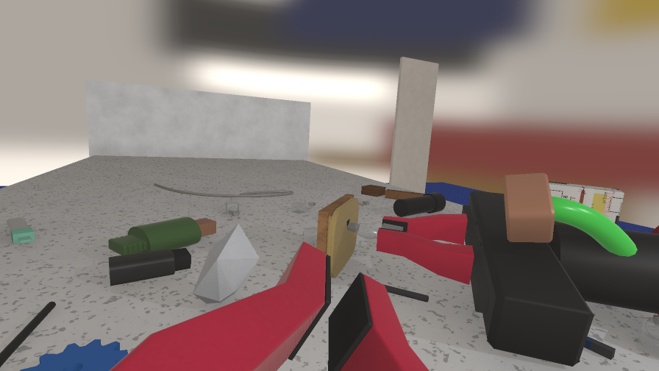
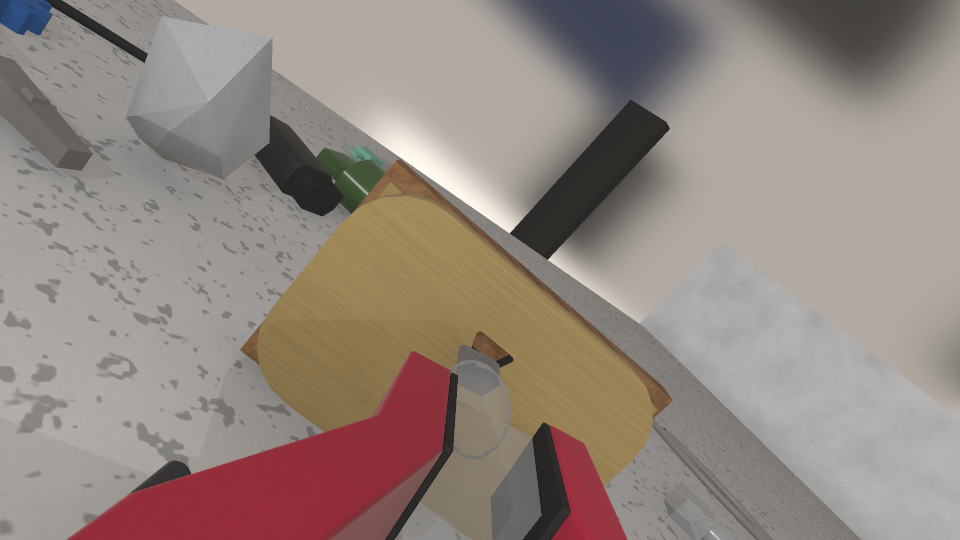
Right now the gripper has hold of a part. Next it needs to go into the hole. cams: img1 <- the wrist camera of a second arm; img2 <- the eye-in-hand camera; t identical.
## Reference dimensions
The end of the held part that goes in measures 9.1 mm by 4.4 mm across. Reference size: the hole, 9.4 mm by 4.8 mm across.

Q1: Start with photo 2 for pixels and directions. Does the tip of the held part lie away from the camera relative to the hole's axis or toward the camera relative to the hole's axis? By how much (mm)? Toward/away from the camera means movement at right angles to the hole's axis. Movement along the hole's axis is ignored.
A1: 0.9 mm away

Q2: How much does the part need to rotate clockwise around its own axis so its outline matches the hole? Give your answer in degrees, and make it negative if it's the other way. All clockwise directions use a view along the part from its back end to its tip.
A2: +12

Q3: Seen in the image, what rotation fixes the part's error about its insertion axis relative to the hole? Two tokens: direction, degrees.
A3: clockwise 12

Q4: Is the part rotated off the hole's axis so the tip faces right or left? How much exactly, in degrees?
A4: 2 degrees right

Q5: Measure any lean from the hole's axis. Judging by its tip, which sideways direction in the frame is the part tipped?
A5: Right

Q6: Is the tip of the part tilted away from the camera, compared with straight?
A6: No
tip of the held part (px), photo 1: [347, 226]
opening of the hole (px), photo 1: [348, 222]
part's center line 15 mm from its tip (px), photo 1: [365, 230]
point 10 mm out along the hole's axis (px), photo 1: [360, 224]
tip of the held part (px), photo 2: [475, 358]
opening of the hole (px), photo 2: [489, 353]
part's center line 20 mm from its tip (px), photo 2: [472, 416]
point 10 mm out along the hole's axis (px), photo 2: [490, 374]
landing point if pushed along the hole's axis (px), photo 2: [475, 357]
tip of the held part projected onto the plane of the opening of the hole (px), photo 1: [347, 226]
